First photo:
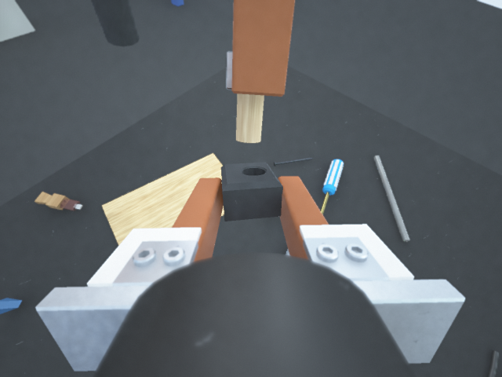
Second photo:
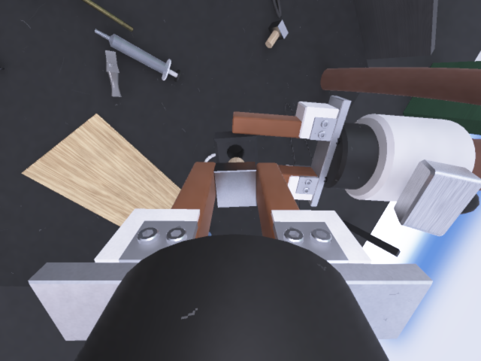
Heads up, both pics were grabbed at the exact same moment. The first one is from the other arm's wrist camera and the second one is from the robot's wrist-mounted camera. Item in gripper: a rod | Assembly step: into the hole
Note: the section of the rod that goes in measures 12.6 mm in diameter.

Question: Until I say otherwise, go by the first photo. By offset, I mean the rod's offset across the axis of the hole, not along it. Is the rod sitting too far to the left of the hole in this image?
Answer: Yes

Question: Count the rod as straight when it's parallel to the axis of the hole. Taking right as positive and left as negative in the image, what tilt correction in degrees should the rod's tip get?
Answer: 4°

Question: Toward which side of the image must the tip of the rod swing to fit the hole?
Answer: Right

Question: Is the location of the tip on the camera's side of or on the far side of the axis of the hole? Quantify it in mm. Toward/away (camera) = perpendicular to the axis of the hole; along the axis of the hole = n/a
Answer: 0.7 mm to the camera's side
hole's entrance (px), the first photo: (253,170)
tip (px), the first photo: (248,140)
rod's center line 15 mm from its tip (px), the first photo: (250,108)
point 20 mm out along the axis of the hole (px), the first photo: (253,133)
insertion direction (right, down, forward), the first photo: [0.01, 0.90, 0.43]
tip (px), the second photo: (236,165)
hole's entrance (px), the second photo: (235,153)
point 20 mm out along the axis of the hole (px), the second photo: (235,164)
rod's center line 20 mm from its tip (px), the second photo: (236,177)
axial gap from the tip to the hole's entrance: 16.8 mm
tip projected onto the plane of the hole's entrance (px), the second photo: (236,156)
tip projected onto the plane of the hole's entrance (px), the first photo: (248,171)

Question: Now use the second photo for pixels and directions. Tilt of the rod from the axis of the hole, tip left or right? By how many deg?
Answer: 1° right

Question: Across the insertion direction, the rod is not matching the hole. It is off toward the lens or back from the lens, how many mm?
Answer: Back from the lens, 2.7 mm.

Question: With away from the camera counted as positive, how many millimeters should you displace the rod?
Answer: -2.7 mm
